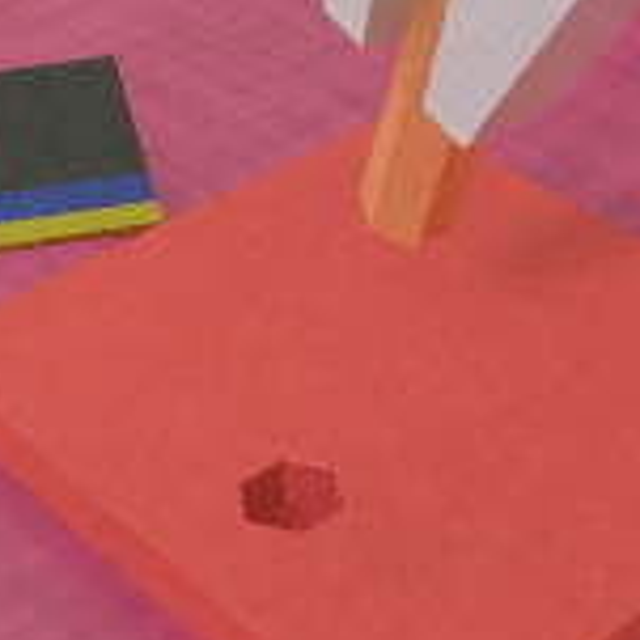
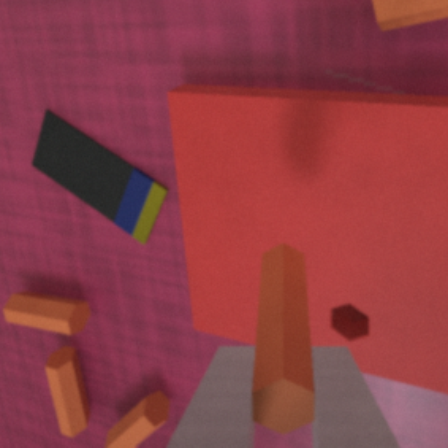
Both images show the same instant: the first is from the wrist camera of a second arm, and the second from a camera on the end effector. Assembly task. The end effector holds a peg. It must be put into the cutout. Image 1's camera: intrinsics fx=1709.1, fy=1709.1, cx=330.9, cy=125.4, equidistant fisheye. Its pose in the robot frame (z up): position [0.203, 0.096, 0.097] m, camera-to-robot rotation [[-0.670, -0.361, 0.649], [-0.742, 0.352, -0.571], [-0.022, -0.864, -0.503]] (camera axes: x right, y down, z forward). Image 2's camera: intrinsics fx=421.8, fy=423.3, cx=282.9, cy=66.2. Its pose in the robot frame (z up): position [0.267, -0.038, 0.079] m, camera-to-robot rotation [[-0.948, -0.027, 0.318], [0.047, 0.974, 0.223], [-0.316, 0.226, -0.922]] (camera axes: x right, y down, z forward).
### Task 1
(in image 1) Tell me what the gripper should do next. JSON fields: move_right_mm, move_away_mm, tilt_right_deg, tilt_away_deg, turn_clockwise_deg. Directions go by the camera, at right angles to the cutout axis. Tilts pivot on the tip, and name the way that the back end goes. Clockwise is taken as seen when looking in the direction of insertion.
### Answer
{"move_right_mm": -9.7, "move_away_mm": -21.0, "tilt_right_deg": -12, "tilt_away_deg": 14, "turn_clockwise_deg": -3}
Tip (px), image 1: [406, 211]
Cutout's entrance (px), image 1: [291, 493]
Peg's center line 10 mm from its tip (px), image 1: [433, 127]
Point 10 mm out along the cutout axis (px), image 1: [287, 394]
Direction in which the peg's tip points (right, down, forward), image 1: [-0.18, 0.70, 0.69]
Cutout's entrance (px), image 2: [349, 322]
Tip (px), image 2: [283, 264]
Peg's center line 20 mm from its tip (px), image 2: [283, 371]
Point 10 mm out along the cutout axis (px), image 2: [340, 365]
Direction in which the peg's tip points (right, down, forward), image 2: [0.00, -0.23, 0.97]
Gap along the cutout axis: 12.4 mm
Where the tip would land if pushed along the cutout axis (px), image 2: [302, 223]
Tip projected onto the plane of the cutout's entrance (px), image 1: [406, 329]
